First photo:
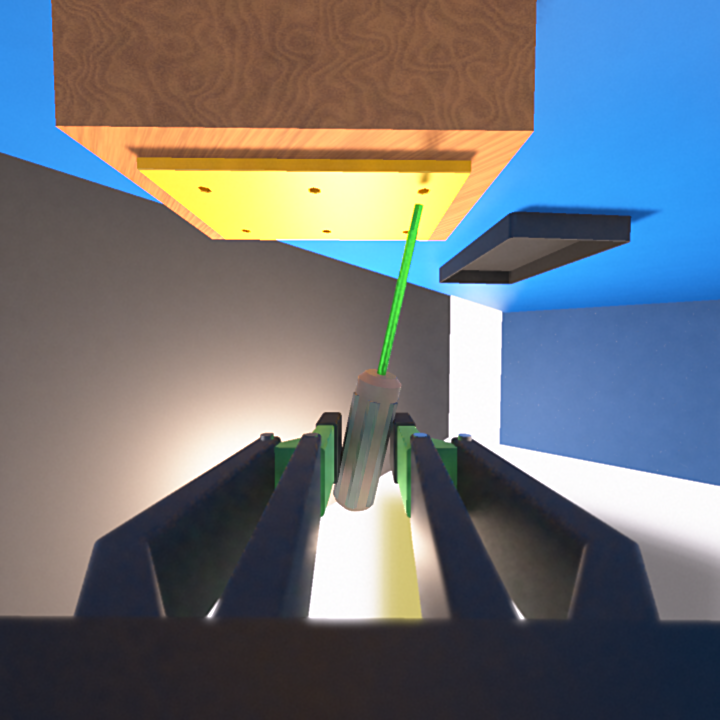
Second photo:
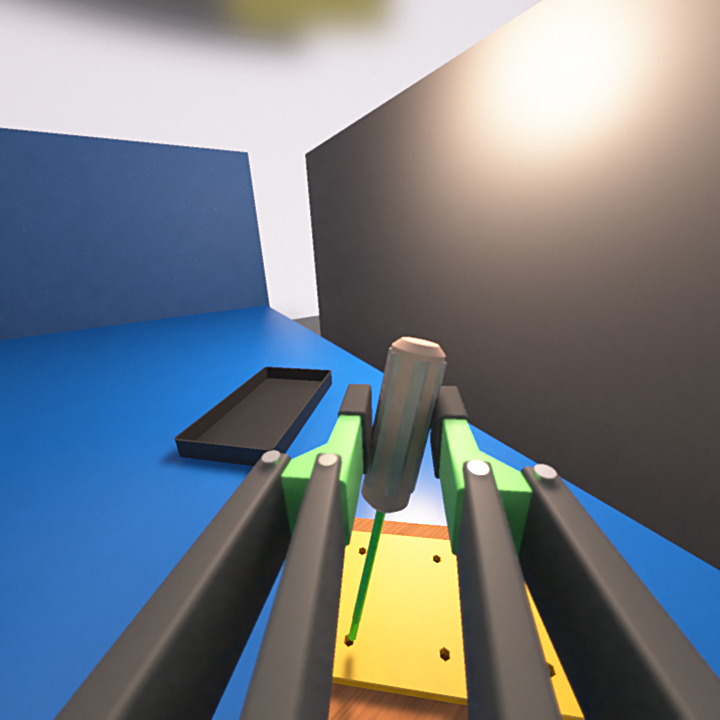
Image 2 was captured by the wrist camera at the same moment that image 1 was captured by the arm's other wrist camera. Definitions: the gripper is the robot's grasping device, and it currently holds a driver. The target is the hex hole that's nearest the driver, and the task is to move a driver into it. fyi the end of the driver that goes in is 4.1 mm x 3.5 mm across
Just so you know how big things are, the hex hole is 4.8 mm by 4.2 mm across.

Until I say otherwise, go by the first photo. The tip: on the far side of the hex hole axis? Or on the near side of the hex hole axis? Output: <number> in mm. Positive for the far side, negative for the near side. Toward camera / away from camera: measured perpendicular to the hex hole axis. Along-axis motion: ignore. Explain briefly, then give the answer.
The first photo: tip at [419, 204], hex hole at [423, 191]
The second photo: tip at [352, 636], hex hole at [348, 640]
Let g be the gap along the axis, d the offset away from the first photo's camera, and s the offset to the right in the first photo
s ≈ -1.7 mm
In the first photo it looks 4.4 mm out along the axis: 0.9 g + 0.43 d = 4.4
In the second photo it looks 1.0 mm out along the axis: 0.45 g + 0.89 d + 0.08 s = 1.0
Solving: g = 5.6 mm, d = -1.6 mm
=> -1.6
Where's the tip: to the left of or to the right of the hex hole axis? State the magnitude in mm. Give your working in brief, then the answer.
Tip at [419, 204], hex hole at [423, 191]
Gap along the axis ≈ 5.7 mm
Pushed straight in, it lands at [419, 189]
Its miss has a component of 4.5 px left
Scale that way ≈ 2.58 px/mm
Offset = 4.5 / 2.58 = 1.7 mm
=> left, 1.7 mm
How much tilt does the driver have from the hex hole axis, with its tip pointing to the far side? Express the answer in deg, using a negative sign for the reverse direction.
-8
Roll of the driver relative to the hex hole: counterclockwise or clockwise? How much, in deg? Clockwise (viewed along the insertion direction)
counterclockwise, 1 degree
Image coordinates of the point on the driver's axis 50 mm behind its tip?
[391, 328]
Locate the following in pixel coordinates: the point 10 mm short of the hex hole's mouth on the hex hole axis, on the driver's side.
[423, 217]
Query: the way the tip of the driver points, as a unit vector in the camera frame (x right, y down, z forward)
[0.20, -0.96, -0.22]
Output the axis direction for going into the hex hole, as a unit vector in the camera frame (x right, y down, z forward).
[0.00, -1.00, -0.04]
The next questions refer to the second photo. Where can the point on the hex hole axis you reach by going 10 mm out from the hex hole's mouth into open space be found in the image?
[347, 626]
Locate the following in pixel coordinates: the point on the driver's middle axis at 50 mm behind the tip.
[373, 544]
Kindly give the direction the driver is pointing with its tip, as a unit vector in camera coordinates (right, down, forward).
[-0.19, 0.96, 0.20]
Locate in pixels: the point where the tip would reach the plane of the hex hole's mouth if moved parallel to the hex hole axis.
[352, 644]
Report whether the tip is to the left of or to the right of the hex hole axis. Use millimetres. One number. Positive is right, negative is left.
1.6
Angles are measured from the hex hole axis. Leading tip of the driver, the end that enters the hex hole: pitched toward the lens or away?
Toward the lens
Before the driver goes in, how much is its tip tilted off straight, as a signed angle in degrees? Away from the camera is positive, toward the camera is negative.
-7°
